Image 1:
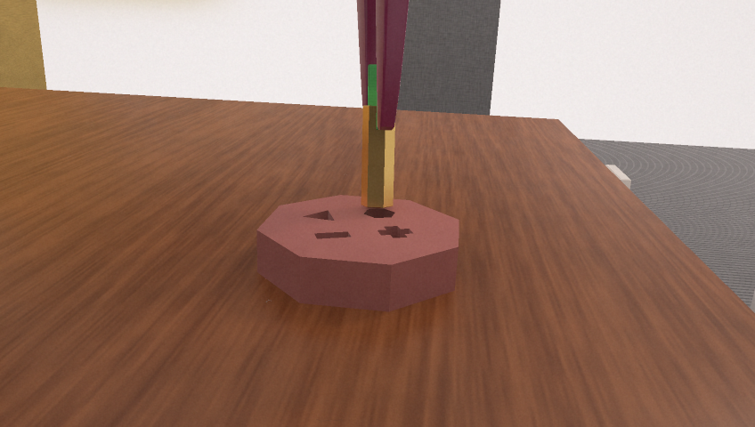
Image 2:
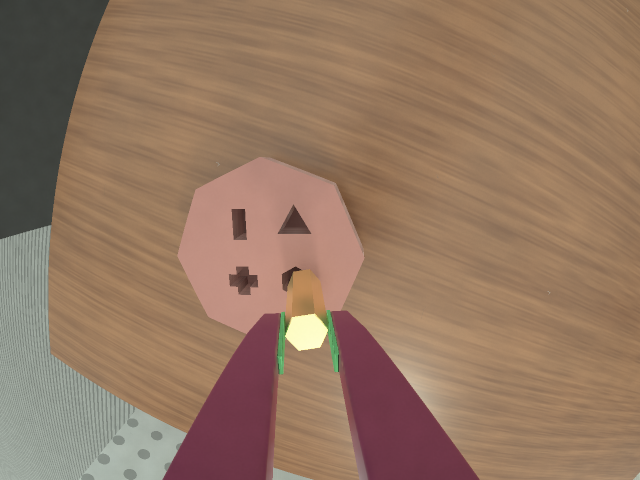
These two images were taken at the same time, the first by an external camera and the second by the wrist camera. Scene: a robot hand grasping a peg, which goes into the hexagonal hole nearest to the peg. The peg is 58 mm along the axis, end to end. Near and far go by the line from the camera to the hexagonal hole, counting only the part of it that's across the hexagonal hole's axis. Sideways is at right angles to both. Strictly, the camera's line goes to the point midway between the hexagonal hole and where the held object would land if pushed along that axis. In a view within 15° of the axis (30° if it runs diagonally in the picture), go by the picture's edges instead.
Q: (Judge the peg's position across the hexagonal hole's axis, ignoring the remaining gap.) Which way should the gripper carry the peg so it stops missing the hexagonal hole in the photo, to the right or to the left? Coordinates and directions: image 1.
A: It should carry it to the right.
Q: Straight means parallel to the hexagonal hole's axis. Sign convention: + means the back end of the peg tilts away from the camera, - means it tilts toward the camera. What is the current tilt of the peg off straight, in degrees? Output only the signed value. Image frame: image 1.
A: +9
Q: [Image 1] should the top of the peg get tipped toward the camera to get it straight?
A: yes
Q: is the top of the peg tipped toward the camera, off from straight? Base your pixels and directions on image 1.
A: no
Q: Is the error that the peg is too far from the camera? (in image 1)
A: Yes
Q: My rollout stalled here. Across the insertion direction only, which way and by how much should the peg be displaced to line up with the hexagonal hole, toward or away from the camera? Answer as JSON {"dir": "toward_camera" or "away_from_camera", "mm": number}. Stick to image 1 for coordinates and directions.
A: {"dir": "toward_camera", "mm": 4.7}
